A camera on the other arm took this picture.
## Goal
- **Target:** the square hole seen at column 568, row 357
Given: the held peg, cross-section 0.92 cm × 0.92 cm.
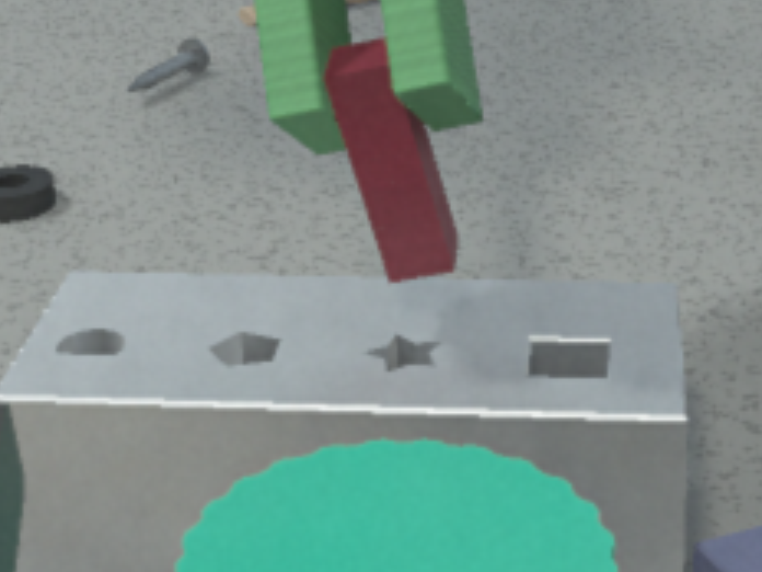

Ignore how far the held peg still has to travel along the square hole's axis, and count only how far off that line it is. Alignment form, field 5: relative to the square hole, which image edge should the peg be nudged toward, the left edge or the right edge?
Right edge
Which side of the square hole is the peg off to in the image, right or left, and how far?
Left, 19 mm
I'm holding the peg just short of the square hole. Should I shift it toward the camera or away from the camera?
I should shift it toward the camera.
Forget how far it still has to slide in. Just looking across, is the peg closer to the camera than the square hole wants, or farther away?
farther away
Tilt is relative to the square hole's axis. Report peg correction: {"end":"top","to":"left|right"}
{"end":"top","to":"right"}
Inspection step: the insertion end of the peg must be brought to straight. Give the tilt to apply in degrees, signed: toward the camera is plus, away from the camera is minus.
6°
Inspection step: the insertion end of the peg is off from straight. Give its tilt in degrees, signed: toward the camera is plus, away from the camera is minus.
-6°
